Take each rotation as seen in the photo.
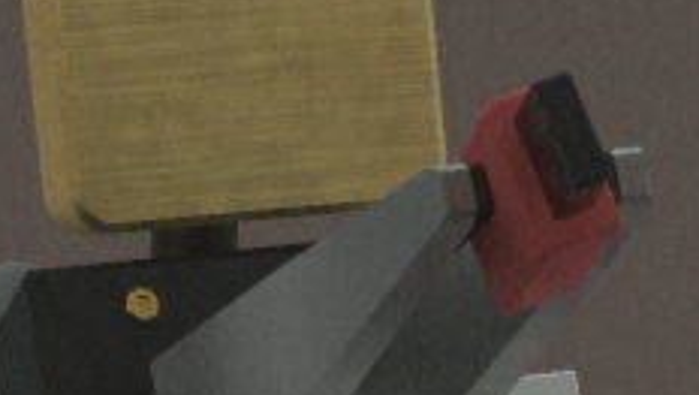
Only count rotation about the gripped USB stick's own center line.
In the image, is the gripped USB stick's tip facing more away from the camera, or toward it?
toward

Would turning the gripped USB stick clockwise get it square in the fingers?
yes
